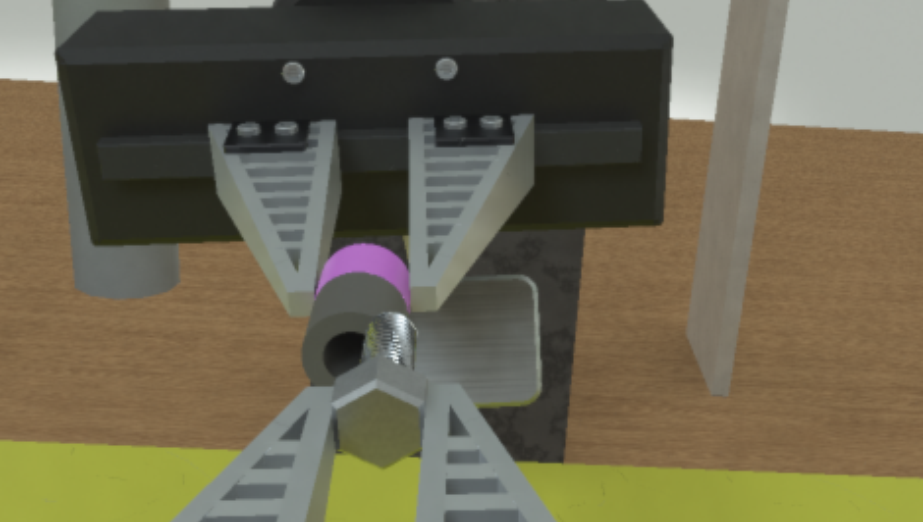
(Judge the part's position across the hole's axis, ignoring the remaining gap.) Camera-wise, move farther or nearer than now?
Farther
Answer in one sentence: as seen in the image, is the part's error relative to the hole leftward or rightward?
Its error is rightward.
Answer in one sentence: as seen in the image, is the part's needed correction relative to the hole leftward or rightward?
Its needed correction is leftward.
